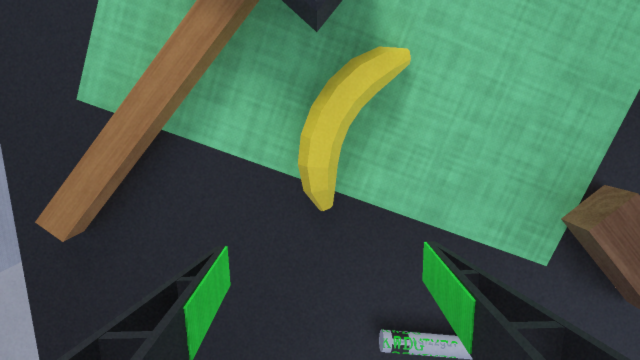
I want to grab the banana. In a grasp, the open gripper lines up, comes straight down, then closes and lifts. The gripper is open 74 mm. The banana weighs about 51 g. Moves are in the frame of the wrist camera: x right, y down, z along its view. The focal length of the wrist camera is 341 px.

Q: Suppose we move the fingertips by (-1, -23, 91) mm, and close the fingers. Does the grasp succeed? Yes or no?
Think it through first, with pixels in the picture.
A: Open fingertips: (265, 194) and (379, 191)
Their height above the table: 31 mm
Way in: clear.
Between the pads: nothing. They close 9 mm short of it.
Answer: No
